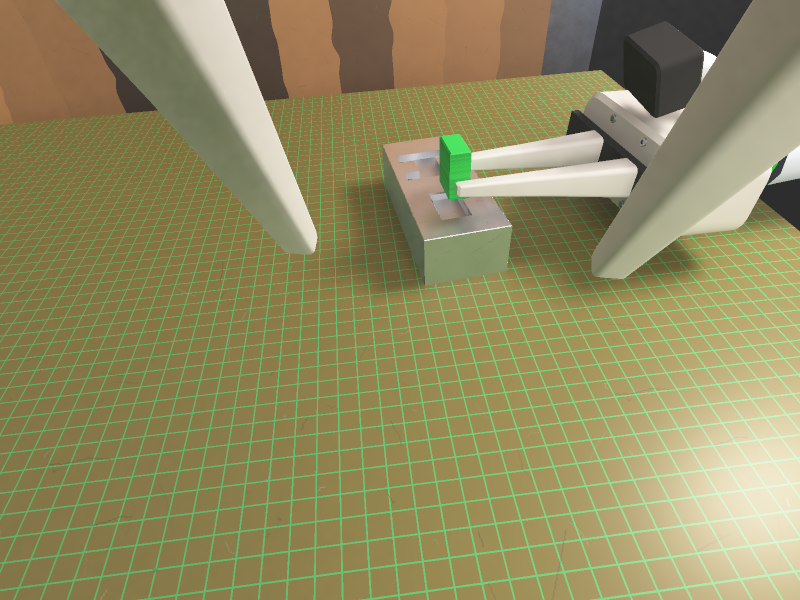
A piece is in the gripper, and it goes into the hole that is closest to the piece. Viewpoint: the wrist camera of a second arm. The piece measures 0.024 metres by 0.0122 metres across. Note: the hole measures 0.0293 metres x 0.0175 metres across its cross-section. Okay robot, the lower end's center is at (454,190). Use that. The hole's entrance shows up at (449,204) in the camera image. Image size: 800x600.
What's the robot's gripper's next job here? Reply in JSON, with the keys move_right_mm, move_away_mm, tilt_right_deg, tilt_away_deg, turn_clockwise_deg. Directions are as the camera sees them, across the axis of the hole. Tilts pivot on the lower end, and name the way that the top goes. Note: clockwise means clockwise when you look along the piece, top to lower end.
{"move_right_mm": -2.4, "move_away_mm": 0.8, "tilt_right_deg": 0, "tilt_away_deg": 0, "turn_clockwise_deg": -2}
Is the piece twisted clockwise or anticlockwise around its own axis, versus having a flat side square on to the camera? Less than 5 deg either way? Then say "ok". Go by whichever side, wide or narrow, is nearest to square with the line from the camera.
Anticlockwise
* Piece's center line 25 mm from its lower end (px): (455,150)
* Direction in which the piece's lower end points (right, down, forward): [0.05, 0.74, 0.68]
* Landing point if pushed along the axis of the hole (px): (453,205)
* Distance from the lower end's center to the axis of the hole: 2.5 mm
